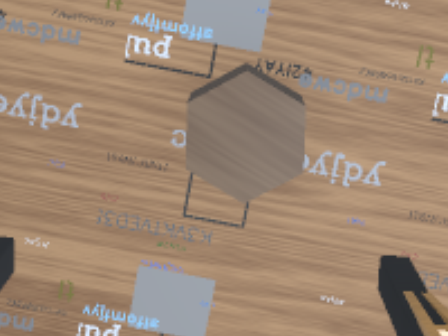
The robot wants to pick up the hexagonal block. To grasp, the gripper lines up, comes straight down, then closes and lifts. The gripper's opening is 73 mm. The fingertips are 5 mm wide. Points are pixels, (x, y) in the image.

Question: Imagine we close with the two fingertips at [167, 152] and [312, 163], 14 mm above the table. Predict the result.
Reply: It's held firmly, and lifts cleanly.
